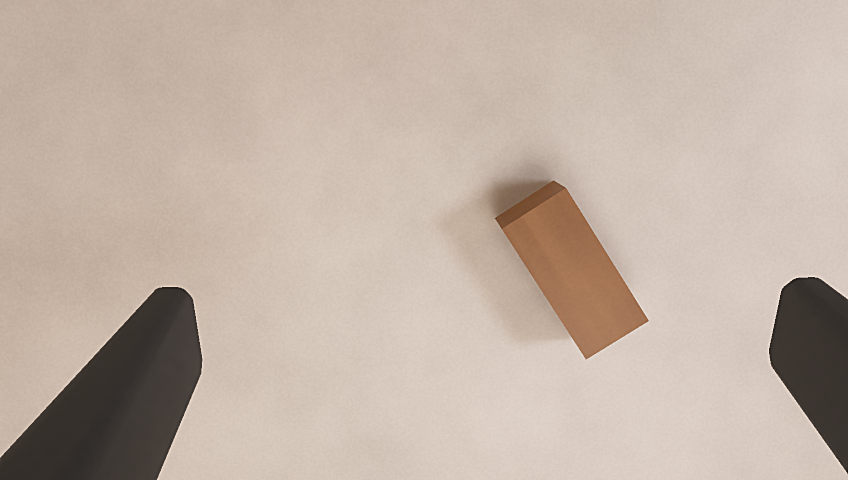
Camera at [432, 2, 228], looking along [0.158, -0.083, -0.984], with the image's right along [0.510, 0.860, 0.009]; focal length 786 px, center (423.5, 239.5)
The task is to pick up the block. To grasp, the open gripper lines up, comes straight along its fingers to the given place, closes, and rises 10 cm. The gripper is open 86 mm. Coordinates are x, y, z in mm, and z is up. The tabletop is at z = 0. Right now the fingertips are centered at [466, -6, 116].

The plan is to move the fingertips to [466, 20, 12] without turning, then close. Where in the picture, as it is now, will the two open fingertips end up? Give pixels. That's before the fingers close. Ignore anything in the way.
[378, 174] and [690, 170]

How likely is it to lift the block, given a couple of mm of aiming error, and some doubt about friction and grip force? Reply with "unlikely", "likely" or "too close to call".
unlikely

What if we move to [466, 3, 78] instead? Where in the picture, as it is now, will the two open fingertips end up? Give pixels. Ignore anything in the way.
[288, 250] and [729, 243]

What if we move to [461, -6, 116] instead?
[181, 305] and [761, 296]

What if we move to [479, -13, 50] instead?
[280, 309] and [646, 304]

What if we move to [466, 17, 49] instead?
[359, 197] and [732, 191]

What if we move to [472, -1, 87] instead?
[281, 298] and [743, 291]

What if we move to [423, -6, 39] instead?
[186, 85] and [549, 80]
